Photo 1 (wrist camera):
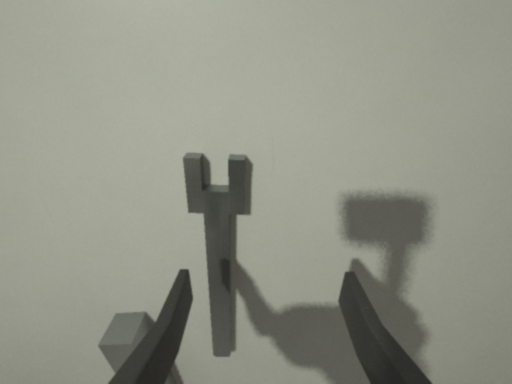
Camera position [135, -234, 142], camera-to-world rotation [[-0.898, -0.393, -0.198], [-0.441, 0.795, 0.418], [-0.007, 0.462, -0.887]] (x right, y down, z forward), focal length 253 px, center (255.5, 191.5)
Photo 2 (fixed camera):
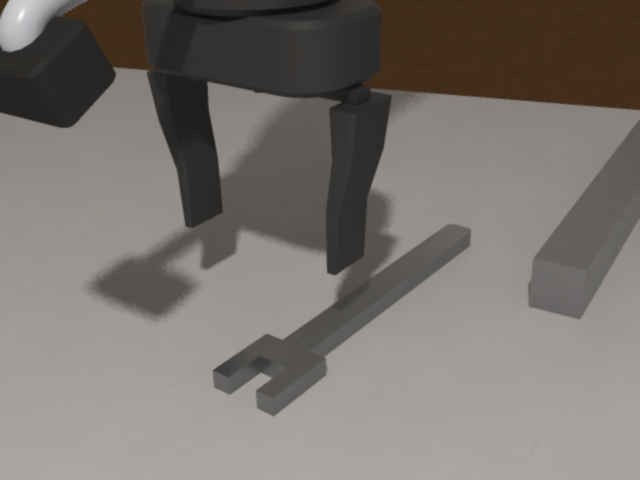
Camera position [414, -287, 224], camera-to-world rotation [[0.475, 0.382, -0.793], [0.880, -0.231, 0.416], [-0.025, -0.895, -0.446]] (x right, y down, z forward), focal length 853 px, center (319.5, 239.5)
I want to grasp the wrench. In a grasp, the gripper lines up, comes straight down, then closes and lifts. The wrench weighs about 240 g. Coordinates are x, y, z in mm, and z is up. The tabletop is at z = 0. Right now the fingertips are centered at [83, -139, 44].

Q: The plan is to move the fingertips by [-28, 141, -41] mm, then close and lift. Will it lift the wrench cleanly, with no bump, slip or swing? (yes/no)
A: no

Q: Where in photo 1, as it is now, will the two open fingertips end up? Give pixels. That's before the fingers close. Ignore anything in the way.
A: [179, 355] and [265, 357]

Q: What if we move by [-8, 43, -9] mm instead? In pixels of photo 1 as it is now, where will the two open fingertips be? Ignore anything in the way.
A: [184, 320] and [309, 322]

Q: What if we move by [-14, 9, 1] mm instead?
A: [209, 304] and [352, 306]

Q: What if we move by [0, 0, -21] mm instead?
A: [199, 257] and [331, 259]
